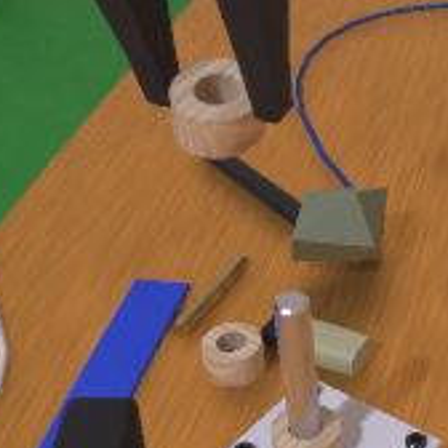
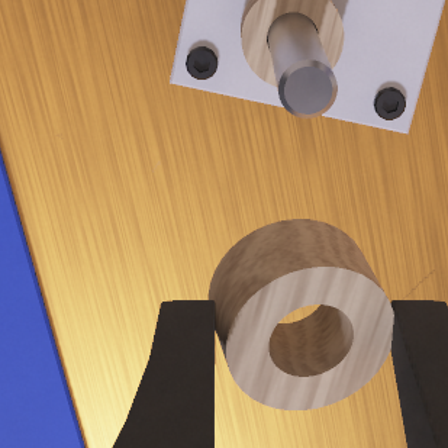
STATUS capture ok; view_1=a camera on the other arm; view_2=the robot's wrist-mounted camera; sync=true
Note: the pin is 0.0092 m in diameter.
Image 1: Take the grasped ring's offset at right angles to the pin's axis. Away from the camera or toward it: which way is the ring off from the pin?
toward
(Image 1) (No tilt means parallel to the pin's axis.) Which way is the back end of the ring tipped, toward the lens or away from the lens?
Toward the lens
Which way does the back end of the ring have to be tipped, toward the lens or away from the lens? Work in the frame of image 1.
Away from the lens
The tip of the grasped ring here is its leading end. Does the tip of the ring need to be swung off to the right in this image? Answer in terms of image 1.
Yes.
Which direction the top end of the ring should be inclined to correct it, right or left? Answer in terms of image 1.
It should be inclined to the left.
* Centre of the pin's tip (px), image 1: (290, 300)
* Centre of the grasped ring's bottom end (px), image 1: (219, 127)
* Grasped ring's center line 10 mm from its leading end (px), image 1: (217, 92)
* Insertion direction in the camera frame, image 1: [0.05, 0.68, 0.73]
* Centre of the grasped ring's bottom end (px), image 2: (288, 289)
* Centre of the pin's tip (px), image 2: (308, 90)
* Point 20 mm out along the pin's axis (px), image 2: (317, 121)
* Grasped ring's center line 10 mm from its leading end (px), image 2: (309, 337)
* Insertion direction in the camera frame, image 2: [0.00, -0.37, 0.93]
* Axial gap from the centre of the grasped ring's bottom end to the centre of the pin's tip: 54.2 mm
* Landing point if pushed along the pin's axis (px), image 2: (270, 163)
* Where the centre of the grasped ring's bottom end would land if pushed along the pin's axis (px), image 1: (248, 323)
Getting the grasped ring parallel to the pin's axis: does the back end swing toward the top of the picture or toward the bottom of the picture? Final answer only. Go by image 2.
Up
